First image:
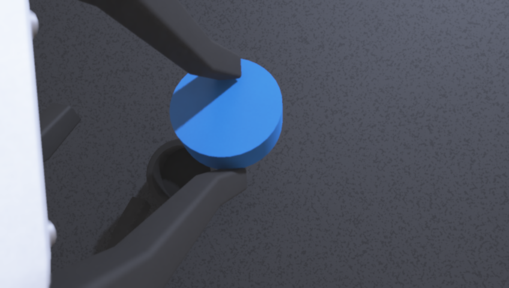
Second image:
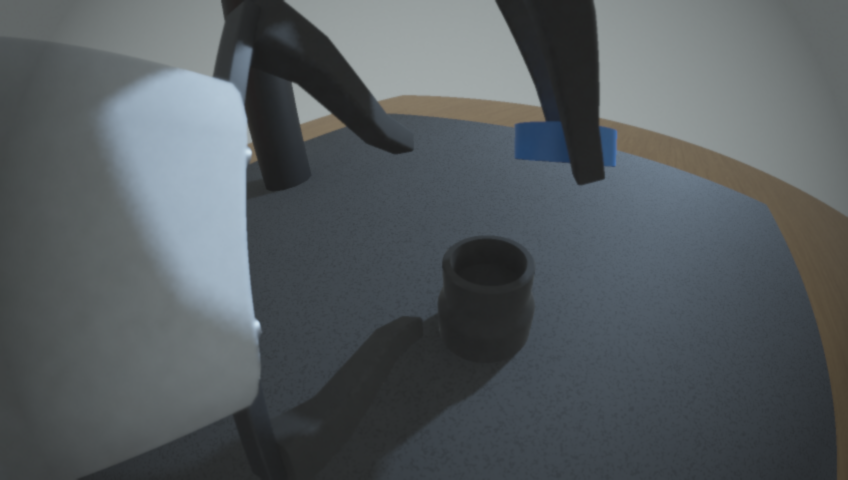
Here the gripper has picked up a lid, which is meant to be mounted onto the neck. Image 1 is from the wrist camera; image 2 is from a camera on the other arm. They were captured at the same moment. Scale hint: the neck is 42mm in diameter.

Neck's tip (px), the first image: (181, 174)
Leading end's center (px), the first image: (230, 121)
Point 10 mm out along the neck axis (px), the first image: (175, 174)
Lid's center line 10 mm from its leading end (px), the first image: (227, 110)
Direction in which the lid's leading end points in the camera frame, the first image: [0.07, 0.40, 0.91]
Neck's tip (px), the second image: (489, 260)
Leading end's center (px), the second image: (565, 161)
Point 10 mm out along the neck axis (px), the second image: (490, 241)
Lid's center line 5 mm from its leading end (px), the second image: (565, 150)
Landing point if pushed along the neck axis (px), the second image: (554, 233)
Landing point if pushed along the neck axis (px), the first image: (241, 132)

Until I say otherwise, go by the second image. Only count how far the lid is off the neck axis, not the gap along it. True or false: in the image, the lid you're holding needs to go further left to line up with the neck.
True

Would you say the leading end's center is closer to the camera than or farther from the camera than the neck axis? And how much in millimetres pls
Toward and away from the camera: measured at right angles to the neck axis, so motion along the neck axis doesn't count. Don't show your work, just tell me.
29.7 mm farther

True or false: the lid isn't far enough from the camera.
False

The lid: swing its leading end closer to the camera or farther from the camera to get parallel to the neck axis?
Farther

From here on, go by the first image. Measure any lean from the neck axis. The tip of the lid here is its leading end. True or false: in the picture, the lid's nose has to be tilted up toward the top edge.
True
